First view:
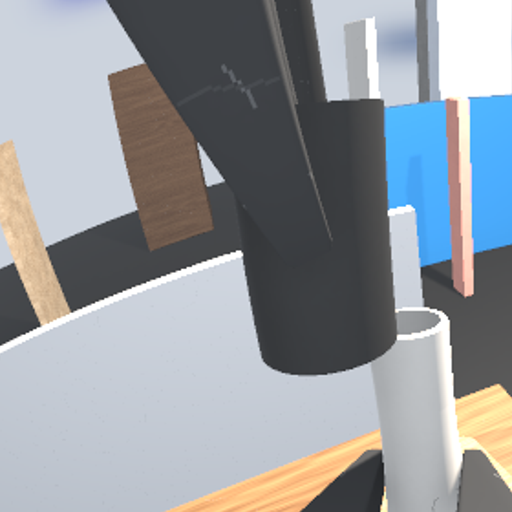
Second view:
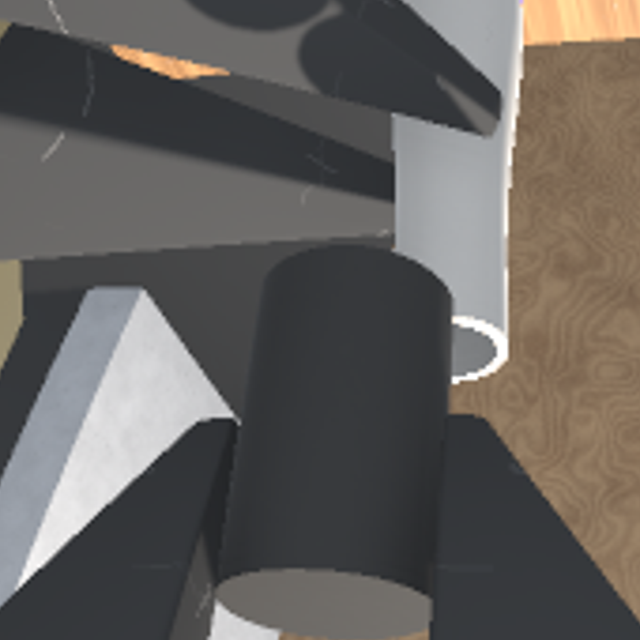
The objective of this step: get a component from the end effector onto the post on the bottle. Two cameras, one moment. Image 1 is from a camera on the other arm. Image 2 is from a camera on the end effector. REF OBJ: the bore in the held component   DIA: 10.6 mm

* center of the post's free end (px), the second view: x=448, y=351
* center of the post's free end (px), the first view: x=406, y=321
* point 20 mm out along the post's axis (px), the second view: x=443, y=578
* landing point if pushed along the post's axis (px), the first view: x=331, y=355

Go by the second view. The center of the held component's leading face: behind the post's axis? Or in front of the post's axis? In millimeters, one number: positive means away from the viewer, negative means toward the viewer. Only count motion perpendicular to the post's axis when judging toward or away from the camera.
-8.5
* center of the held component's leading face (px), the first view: x=329, y=343

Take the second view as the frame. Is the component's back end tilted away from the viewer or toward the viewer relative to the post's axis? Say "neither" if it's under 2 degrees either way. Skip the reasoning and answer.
neither
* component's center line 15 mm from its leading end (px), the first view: x=311, y=201
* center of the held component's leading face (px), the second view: x=357, y=301
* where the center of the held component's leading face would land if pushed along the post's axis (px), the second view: x=358, y=286
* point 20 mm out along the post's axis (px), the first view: x=393, y=151
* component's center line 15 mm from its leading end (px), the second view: x=339, y=482
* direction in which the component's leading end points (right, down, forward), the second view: [0.02, -0.83, 0.55]
